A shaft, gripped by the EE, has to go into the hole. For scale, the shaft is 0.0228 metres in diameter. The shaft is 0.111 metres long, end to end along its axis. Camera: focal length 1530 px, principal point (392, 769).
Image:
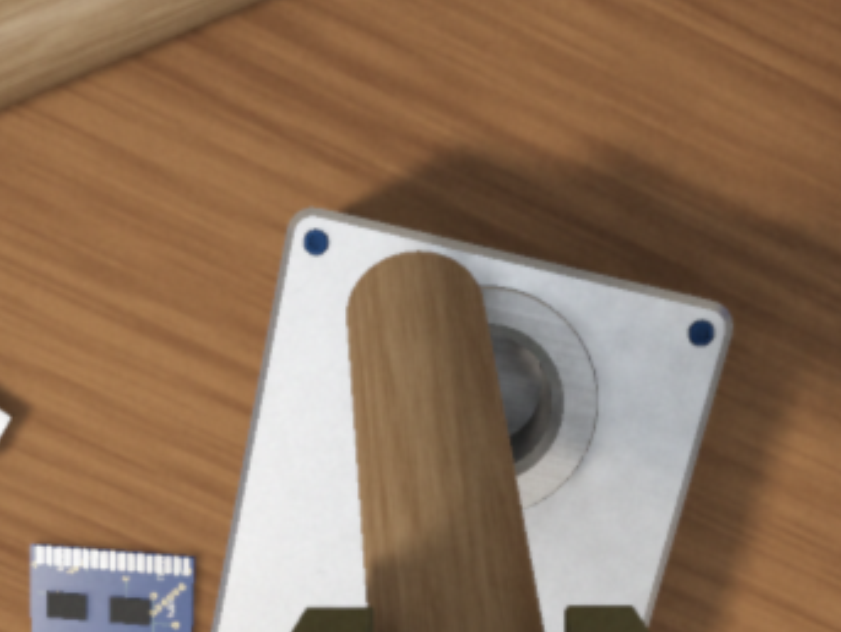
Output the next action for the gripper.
Tilt the shaft's rear end 6° left and 29° toward the top of the picture, pivoting on its tip. Move the shaft 12 mm right and 15 mm toward the bottom of the picture. Then slide it straight in.

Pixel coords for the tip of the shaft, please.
(415, 314)

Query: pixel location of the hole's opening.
(485, 405)

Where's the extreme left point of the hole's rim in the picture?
(418, 404)

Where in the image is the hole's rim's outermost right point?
(552, 405)

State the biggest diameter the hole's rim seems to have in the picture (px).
138 px

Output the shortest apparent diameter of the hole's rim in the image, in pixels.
133 px

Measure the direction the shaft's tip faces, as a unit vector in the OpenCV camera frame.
[-0.06, -0.74, 0.67]

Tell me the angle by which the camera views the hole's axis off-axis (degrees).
5°

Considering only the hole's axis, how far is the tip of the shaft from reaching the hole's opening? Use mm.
Unclear when looking along the axis: probably 0 to 12 mm. A look from the side would settle it.

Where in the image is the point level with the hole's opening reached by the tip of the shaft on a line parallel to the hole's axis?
(416, 312)
